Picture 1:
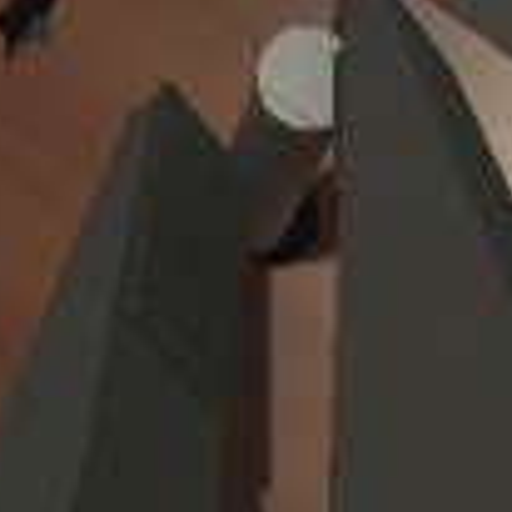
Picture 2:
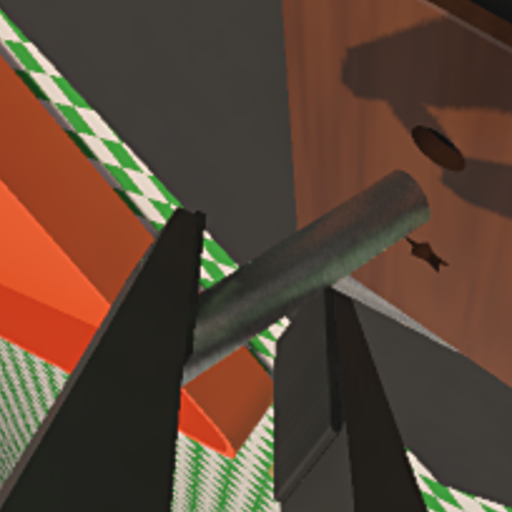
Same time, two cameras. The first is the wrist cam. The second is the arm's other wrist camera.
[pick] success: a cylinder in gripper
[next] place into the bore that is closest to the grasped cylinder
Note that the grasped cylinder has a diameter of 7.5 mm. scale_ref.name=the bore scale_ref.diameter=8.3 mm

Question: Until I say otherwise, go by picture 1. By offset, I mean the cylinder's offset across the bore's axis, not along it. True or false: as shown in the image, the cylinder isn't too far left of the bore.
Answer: False

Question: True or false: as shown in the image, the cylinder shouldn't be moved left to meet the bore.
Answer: True

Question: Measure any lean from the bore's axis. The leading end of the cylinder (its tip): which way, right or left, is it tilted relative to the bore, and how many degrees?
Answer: Left, 18.1°

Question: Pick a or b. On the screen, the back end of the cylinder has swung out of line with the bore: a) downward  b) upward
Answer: b
